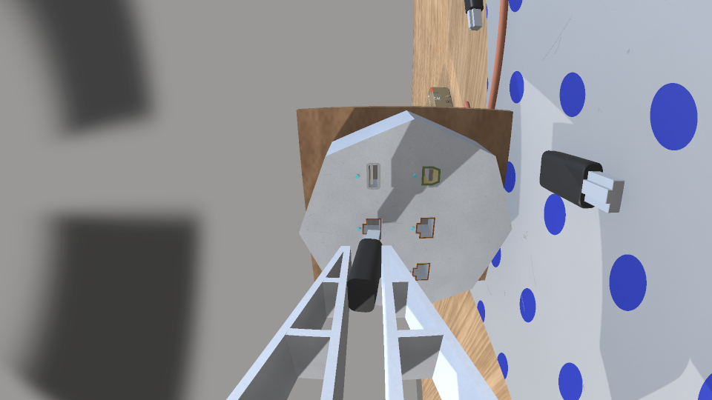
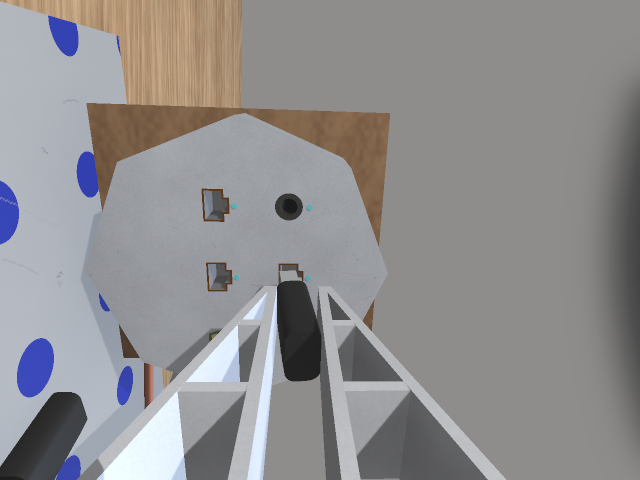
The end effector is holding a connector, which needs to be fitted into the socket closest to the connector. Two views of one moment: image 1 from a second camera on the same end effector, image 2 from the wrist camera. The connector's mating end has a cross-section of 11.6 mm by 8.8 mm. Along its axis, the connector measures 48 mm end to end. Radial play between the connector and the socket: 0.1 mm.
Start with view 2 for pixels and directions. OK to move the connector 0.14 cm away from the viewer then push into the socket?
Not yet. Swing the connector's back end 7.4° to the left, pivoting on its tip. Then make that move, and slide it straight in.
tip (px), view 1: (374, 239)
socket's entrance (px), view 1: (373, 229)
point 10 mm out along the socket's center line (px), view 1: (374, 238)
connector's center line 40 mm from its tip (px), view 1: (363, 284)
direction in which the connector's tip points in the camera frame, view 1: [0.17, -0.38, 0.91]
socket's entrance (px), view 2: (288, 277)
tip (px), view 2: (287, 283)
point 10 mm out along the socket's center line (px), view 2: (287, 288)
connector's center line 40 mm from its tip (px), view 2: (299, 341)
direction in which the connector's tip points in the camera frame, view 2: [-0.17, -0.36, 0.92]
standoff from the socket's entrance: 0.86 cm
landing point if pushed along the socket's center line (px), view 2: (288, 274)
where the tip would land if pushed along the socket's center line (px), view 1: (373, 231)
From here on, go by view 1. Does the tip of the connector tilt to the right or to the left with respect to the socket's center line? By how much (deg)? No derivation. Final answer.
right, 7.2°
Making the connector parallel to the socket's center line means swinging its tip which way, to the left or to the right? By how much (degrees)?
left, 7.2°
